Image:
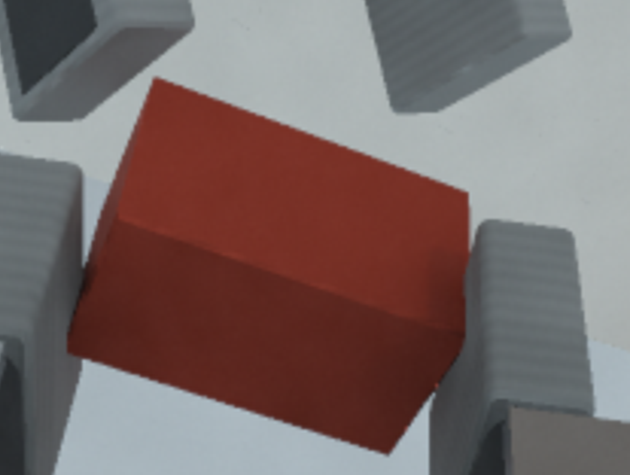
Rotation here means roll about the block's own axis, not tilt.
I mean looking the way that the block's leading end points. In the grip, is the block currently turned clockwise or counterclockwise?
Clockwise

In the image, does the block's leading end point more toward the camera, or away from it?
Away
